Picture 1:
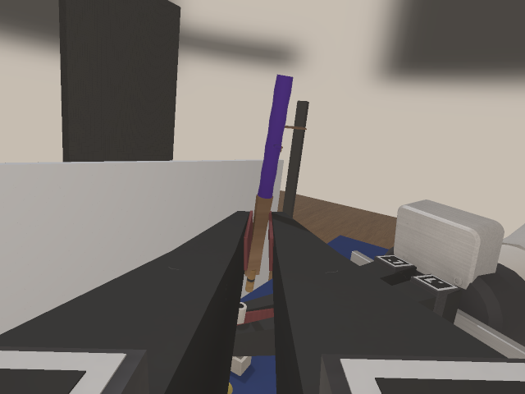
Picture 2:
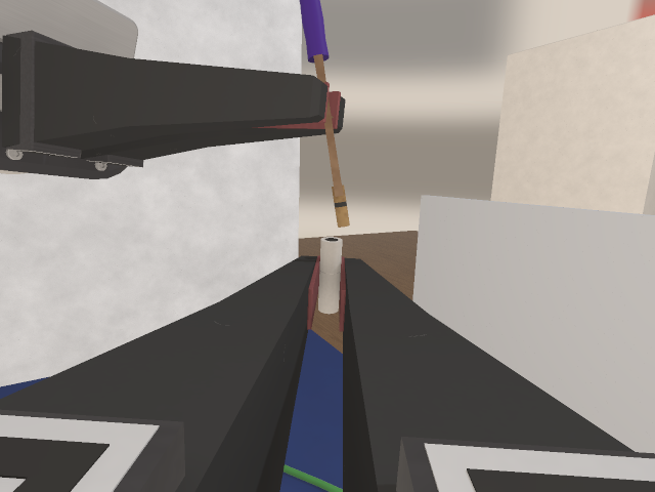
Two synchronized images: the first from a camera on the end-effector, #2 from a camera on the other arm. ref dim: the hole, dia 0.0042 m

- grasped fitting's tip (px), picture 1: [249, 289]
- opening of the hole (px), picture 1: [239, 305]
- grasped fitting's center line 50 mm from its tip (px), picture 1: [266, 188]
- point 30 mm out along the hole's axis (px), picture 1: [251, 241]
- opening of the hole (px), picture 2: [331, 239]
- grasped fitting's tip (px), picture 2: [343, 226]
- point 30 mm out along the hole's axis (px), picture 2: [336, 139]
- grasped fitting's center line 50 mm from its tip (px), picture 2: [316, 47]
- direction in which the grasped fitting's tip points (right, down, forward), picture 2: [0.16, 0.98, 0.15]
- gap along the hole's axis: 5.6 mm
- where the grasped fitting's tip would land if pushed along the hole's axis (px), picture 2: [342, 244]
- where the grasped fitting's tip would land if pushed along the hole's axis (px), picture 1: [246, 300]
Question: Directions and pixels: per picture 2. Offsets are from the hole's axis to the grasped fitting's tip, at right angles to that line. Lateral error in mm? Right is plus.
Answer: 3.5 mm
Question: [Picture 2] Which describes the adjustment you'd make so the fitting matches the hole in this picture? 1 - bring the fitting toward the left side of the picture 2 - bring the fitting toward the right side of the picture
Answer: 1
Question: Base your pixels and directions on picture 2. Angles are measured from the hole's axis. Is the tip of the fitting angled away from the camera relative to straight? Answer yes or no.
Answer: no
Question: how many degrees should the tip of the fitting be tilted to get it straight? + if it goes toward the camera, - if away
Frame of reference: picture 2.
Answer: -7°
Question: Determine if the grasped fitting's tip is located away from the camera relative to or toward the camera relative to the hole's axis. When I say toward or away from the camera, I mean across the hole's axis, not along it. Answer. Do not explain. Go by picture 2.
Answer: toward
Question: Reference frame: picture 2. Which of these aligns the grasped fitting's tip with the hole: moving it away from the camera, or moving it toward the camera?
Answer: away
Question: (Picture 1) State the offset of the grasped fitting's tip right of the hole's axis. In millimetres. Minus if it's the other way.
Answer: 3.0
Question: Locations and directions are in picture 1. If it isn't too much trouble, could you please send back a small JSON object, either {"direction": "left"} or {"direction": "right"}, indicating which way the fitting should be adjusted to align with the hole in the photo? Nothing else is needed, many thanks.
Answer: {"direction": "left"}
